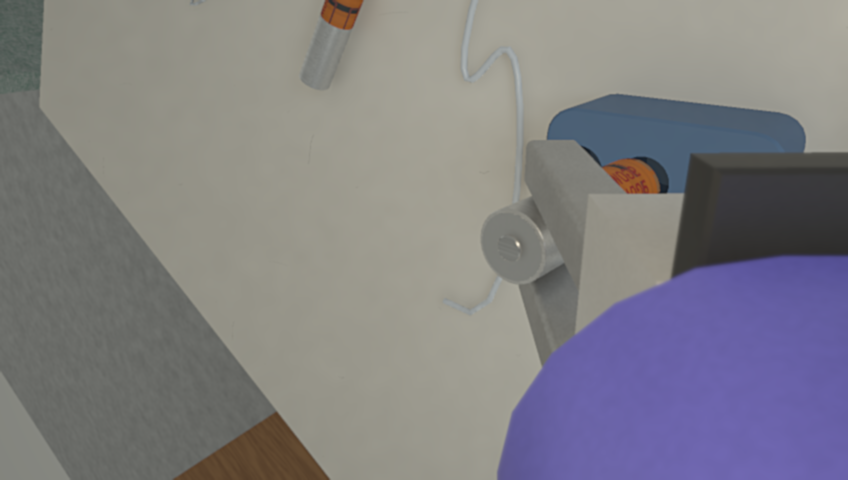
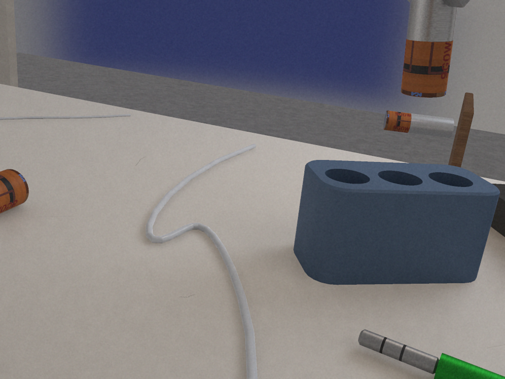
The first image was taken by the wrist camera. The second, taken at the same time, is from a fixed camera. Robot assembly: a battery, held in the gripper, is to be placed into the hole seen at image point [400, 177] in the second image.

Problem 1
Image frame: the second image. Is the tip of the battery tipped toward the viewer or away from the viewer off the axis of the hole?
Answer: Away
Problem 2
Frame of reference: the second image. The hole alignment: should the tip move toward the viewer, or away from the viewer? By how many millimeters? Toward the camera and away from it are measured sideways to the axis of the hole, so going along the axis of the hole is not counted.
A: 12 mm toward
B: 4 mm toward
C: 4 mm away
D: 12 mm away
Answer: A
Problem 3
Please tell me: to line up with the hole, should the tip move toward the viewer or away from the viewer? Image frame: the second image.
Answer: Toward
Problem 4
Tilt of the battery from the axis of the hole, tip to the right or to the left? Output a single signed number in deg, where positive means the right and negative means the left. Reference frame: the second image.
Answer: 4.8
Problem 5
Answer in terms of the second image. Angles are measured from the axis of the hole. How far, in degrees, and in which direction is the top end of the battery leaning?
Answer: 4.8° to the left
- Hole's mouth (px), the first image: (641, 182)
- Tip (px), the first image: (629, 188)
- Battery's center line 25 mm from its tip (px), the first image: (594, 206)
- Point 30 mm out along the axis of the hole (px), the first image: (613, 201)
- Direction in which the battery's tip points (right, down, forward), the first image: [0.68, -0.28, 0.68]
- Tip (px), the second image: (422, 93)
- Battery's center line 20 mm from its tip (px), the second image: (428, 51)
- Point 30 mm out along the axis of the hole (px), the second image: (412, 117)
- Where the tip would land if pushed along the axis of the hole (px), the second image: (406, 171)
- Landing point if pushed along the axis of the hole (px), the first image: (666, 163)
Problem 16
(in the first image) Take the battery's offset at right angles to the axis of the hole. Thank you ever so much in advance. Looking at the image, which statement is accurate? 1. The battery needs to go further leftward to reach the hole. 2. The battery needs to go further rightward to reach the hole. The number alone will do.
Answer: 1
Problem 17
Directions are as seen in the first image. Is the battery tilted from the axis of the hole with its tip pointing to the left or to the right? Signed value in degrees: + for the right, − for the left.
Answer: 5.6
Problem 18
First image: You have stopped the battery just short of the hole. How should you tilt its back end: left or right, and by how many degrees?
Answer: Right, 5.6°
